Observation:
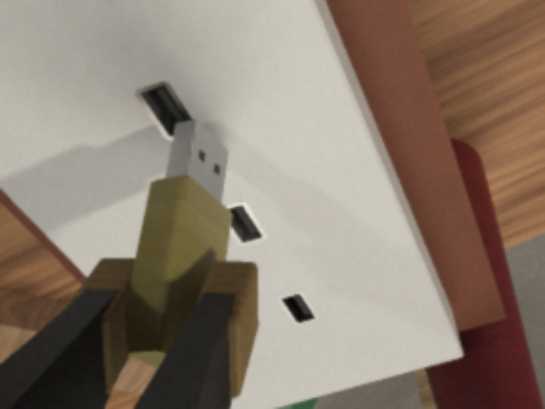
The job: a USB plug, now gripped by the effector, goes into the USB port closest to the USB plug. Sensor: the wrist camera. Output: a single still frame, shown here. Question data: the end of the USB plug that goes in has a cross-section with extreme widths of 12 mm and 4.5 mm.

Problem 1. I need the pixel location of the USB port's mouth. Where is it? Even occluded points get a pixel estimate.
[167, 111]

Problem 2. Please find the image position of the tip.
[203, 136]

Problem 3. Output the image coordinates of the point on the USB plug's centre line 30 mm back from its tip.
[176, 299]

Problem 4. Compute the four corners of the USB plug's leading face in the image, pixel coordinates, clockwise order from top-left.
[175, 122], [196, 118], [229, 150], [208, 154]

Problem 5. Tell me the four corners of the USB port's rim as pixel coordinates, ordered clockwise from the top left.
[139, 92], [164, 84], [193, 129], [169, 137]

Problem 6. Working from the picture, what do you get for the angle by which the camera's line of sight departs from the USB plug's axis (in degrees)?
61 degrees

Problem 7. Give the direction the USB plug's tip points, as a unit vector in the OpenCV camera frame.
[0.04, -0.80, 0.60]

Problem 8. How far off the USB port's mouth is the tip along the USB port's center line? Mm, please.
1.3 mm

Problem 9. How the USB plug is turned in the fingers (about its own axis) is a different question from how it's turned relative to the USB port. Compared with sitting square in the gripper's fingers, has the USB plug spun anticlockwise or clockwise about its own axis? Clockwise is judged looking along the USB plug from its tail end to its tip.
Anticlockwise

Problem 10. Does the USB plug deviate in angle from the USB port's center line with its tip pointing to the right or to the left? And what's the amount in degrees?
Right, 7 degrees

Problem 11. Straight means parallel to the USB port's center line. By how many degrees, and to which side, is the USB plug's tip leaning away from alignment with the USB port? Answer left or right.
7 degrees, right

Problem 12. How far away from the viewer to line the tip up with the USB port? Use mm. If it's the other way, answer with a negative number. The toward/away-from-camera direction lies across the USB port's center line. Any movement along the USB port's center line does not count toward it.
-5.0

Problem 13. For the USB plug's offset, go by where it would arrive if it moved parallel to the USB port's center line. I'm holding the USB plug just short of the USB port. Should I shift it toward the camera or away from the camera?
I should shift it toward the camera.

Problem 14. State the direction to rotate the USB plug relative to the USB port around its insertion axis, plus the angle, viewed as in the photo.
clockwise, 6°

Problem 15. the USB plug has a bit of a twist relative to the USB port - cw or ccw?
ccw

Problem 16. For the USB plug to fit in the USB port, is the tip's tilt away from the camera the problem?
No

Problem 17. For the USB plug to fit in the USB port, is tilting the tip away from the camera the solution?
Yes

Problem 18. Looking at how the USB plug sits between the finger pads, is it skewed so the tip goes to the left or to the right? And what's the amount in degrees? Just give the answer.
0 degrees

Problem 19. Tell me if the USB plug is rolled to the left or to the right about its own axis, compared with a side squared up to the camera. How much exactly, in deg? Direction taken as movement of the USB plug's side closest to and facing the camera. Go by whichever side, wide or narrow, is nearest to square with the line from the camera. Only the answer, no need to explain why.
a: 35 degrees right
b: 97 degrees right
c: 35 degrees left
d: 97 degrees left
c

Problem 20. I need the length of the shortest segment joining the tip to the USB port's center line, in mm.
8.2 mm
